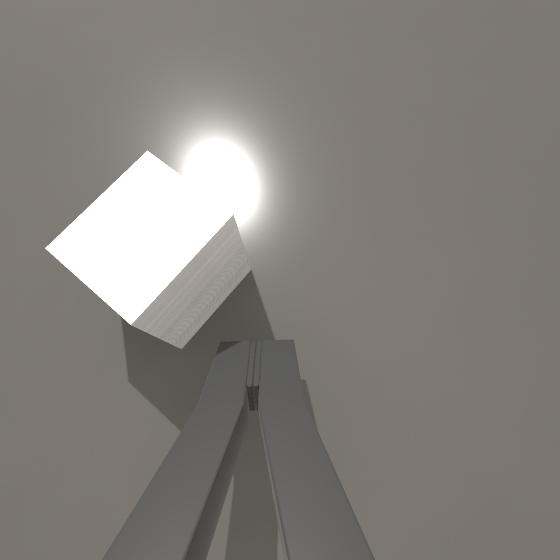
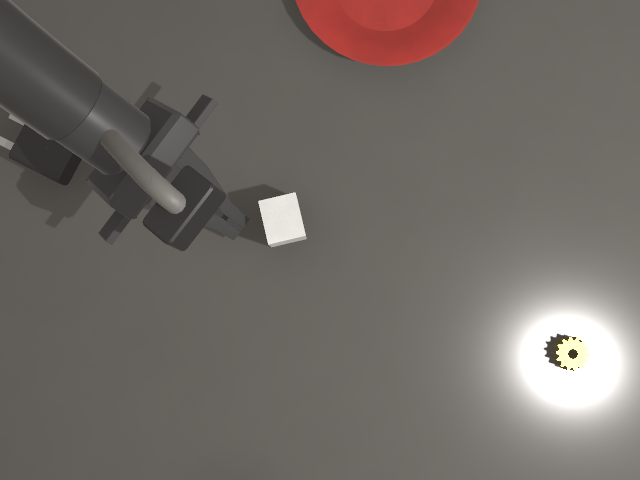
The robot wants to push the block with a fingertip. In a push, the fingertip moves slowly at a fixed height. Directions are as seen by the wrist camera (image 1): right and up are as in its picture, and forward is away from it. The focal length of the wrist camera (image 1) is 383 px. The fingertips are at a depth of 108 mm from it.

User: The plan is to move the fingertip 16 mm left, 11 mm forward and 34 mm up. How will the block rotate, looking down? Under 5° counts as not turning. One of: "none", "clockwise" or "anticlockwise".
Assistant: anticlockwise
